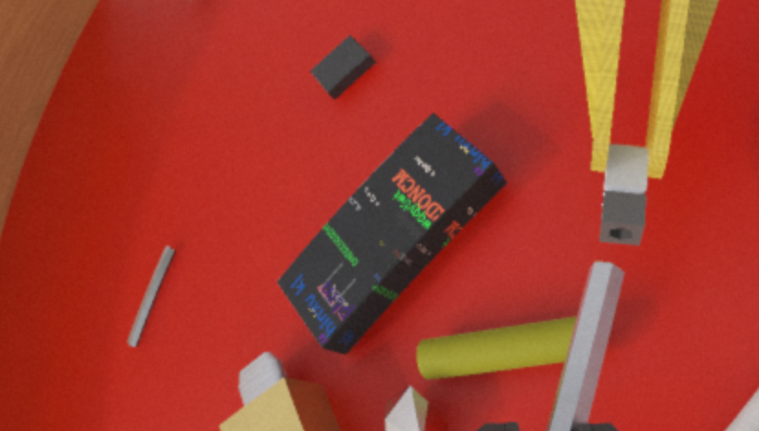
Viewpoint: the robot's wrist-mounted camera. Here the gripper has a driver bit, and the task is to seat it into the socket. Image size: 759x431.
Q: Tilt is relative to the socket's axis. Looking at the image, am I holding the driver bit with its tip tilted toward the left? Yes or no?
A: No

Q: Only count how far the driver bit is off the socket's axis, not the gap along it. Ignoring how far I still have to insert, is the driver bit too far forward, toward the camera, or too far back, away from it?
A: It's too far forward.

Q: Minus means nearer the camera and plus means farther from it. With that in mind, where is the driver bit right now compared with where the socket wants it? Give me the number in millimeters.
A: -31.4 mm

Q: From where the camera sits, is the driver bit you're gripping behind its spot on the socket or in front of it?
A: In front

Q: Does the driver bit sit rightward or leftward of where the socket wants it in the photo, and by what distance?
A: Leftward, 2.2 mm

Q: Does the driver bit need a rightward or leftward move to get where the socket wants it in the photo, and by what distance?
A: Rightward, 2.2 mm

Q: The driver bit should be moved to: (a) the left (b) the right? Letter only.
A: b

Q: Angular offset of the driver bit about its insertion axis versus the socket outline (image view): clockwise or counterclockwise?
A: clockwise

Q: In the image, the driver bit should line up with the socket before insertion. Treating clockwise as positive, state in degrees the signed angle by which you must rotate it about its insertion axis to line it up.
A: -14°

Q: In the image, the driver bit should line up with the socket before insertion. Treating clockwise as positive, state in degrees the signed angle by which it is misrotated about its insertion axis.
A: +14°
